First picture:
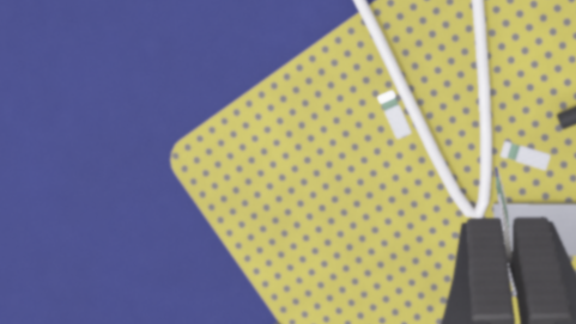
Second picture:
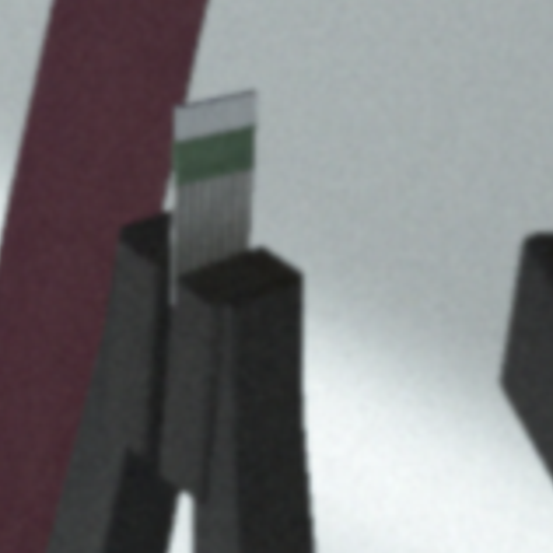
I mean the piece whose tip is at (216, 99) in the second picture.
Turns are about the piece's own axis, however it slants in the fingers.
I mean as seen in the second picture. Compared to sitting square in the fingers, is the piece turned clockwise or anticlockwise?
clockwise

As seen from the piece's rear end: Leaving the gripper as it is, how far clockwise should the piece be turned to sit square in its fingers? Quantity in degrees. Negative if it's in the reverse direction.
13

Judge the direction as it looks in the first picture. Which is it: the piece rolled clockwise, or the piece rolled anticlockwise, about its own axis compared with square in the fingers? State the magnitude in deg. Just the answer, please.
13° anticlockwise
